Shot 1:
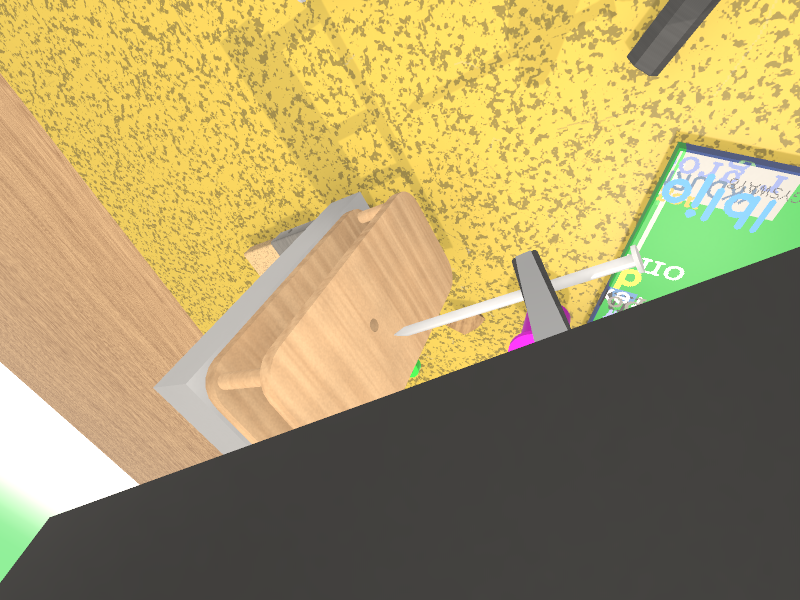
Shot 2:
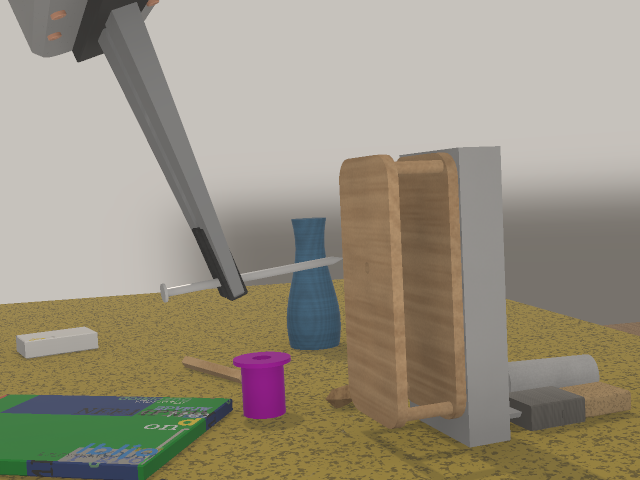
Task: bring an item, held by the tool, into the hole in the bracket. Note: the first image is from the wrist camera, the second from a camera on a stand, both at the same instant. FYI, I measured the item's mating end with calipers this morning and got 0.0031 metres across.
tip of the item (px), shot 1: [394, 334]
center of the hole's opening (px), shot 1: [374, 325]
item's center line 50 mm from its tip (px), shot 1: [545, 288]
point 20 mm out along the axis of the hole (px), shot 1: [423, 316]
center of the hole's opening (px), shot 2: [367, 267]
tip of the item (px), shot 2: [342, 258]
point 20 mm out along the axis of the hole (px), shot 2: [320, 272]
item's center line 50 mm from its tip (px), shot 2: [223, 281]
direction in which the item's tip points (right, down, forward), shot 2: [0.90, -0.16, 0.42]
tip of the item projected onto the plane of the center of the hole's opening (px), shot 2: [364, 256]
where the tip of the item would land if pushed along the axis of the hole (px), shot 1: [371, 338]
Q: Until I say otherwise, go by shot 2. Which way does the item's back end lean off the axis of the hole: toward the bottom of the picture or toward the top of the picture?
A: down
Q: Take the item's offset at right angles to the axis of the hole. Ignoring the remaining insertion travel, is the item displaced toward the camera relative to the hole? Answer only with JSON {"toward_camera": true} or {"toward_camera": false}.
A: {"toward_camera": false}
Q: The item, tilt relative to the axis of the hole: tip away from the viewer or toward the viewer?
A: away
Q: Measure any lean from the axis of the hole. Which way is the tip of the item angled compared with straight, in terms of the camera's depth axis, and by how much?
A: Away from the camera, 4°
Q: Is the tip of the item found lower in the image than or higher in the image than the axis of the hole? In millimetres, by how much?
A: higher, 4.6 mm
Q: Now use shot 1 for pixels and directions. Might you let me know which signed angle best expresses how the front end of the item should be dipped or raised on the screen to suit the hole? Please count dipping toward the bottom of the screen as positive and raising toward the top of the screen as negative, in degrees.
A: -7°
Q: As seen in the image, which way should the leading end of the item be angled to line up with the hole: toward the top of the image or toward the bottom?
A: top
